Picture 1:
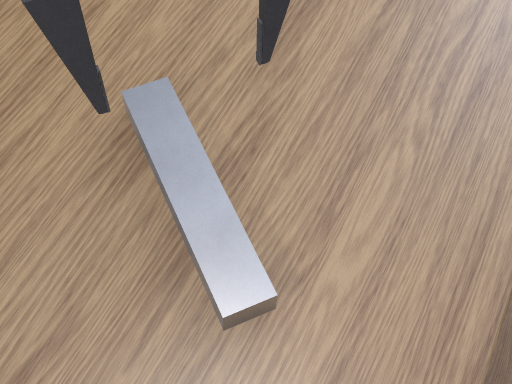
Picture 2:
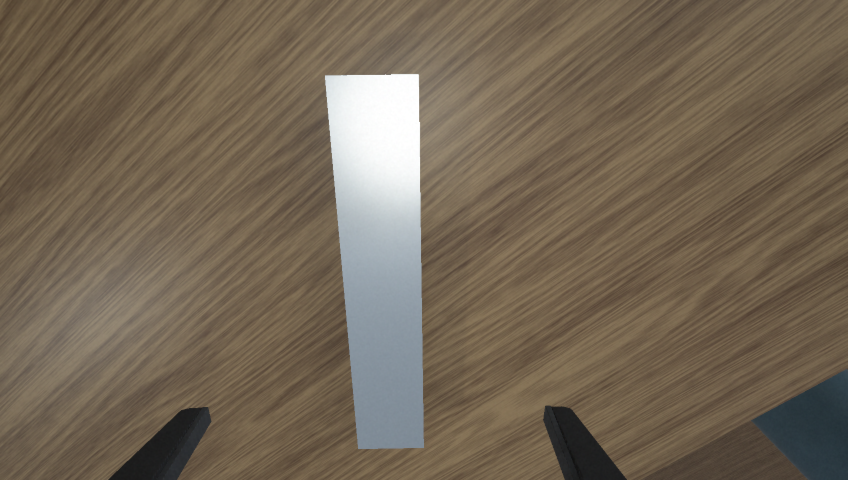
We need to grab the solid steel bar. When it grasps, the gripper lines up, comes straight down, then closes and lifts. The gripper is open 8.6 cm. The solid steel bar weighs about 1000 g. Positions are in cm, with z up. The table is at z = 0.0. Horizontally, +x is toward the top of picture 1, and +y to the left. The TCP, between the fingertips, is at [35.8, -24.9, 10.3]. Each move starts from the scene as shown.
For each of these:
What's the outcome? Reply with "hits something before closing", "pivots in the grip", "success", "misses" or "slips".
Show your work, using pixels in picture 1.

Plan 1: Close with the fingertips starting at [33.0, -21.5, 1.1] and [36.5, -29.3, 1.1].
Open fingertips: [140, 213] and [262, 168]
Their height above the table: 1.1 cm
Way in: clear.
The fingers overlap it by 1.0 cm from their tips.
Width at the pads: 3.4 cm
Once gripped, the pads press on it head-on.
Weight: about 1000 g
Center of mass: [193, 192], 0.1 cm horizontally from the middle of where it's gripped
The pads can hold that.
Answer: success

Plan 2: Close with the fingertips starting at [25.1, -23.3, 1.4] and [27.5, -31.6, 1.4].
Open fingertips: [159, 329] and [301, 291]
Their height above the table: 1.4 cm
Way in: clear.
The fingers overlap it by 0.6 cm from their tips.
Width at the pads: 3.4 cm
Once gripped, the pads press on it about 5° from head-on.
Weight: about 1000 g
Center of mass: [193, 192], 8.9 cm horizontally from the middle of where it's gripped
That's more twist than the pads can resist.
Answer: pivots in the grip
